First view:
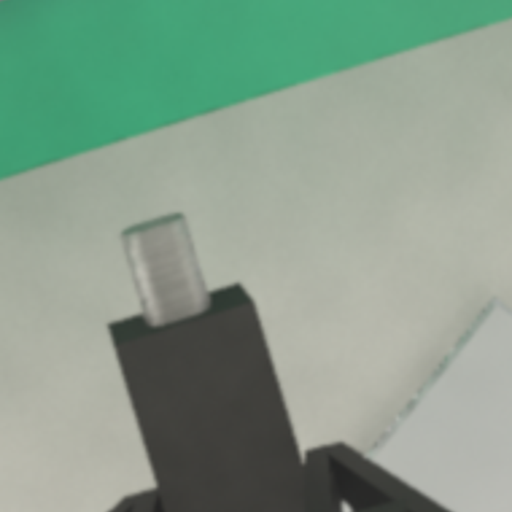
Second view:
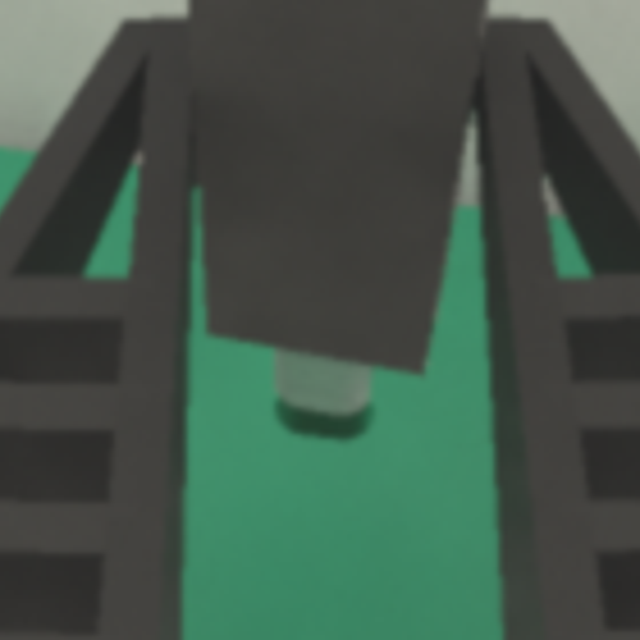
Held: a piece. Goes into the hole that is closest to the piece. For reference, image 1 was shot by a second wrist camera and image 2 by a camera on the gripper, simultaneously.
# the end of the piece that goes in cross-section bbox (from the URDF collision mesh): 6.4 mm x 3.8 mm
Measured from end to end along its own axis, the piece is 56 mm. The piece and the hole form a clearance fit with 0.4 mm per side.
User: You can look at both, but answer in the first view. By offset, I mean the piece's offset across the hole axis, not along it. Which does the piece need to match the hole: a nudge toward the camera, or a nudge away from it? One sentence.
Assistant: It needs a nudge away from the camera.
